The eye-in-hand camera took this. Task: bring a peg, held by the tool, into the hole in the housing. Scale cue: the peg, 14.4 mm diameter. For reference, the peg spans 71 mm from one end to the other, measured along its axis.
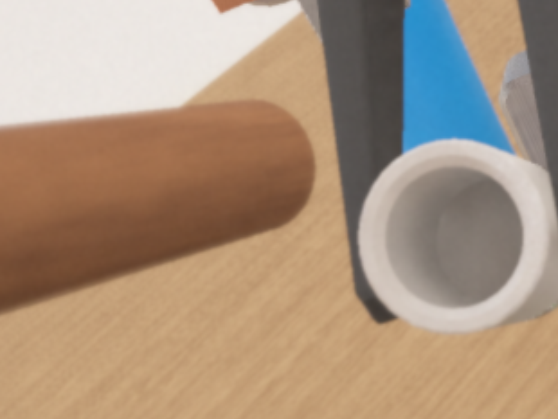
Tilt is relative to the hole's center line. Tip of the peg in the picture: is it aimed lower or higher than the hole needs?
higher

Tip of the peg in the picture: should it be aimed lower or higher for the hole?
lower

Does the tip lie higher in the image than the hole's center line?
Yes

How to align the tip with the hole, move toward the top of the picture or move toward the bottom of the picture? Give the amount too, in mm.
5 mm down

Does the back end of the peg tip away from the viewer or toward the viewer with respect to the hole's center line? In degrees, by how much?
3° away

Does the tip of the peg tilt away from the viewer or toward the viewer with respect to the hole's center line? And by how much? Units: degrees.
3° toward

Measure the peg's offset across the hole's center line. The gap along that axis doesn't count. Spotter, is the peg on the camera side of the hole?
No

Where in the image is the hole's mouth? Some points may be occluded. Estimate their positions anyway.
[450, 237]

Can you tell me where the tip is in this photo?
[255, 166]

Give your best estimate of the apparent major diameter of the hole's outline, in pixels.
144

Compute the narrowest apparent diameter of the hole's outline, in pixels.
139

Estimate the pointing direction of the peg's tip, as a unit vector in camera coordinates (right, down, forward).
[0.36, -0.19, 0.92]

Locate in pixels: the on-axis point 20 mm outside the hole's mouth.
[401, 233]

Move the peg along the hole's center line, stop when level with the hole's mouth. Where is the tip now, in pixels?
[296, 173]

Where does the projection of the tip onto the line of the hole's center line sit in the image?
[421, 235]

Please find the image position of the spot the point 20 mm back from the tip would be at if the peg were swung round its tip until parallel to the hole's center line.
[173, 151]
